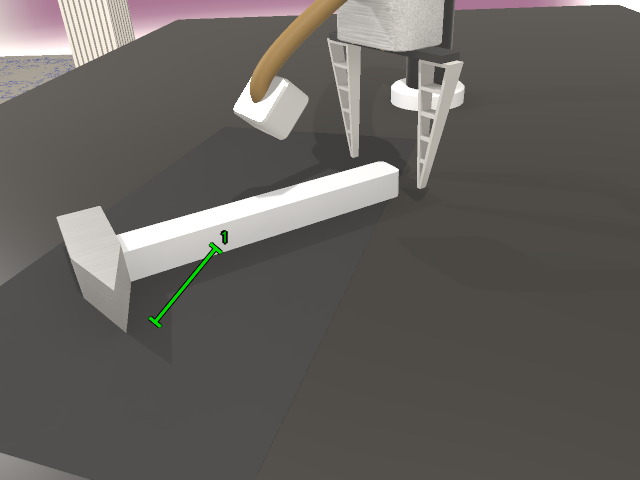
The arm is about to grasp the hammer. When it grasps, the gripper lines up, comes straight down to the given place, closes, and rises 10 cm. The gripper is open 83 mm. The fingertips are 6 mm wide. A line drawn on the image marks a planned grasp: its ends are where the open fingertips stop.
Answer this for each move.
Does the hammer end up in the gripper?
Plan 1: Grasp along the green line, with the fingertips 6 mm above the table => No.
